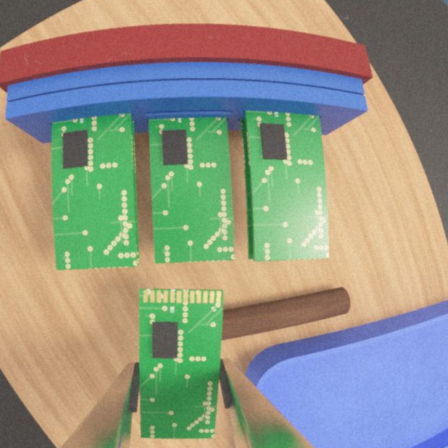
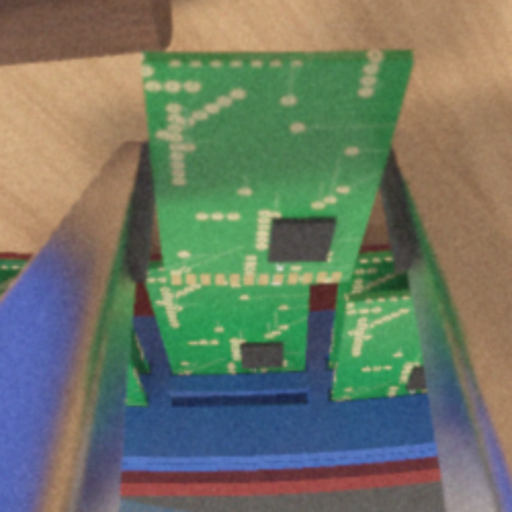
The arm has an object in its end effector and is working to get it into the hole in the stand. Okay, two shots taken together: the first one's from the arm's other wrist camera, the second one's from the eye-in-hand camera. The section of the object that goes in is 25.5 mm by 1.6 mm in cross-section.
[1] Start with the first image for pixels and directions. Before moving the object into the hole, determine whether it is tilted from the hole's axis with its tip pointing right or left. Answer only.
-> Right

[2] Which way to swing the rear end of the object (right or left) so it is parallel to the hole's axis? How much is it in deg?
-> 3° right

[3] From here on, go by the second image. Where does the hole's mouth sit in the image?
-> (239, 399)

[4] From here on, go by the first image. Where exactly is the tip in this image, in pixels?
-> (181, 289)

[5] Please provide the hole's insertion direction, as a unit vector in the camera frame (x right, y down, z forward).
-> [-0.04, -0.99, -0.11]

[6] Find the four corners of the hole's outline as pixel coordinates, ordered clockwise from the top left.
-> (146, 112), (231, 110), (230, 113), (146, 115)

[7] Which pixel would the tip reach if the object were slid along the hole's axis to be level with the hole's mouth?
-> (173, 113)

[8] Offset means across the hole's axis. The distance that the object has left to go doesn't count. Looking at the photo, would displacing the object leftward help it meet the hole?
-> No

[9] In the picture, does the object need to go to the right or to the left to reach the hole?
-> It needs to go to the right.

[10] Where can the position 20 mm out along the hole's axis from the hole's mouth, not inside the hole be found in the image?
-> (192, 174)

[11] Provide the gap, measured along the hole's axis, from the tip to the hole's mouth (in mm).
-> 54.4

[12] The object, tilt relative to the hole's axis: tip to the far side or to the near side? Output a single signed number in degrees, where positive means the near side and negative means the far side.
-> -3

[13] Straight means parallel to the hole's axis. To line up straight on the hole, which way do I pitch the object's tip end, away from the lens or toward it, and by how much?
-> Toward the lens, 3°

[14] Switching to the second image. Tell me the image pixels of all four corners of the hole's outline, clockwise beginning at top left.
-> (171, 395), (307, 391), (307, 401), (170, 405)

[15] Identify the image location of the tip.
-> (257, 280)

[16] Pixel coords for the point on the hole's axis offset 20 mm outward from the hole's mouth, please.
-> (234, 365)

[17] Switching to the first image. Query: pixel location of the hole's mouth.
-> (188, 112)

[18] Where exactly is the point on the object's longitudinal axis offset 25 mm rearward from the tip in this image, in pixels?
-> (179, 366)

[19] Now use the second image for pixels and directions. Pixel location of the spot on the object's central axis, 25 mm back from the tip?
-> (265, 198)

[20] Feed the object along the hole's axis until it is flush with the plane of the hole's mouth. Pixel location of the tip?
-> (264, 397)
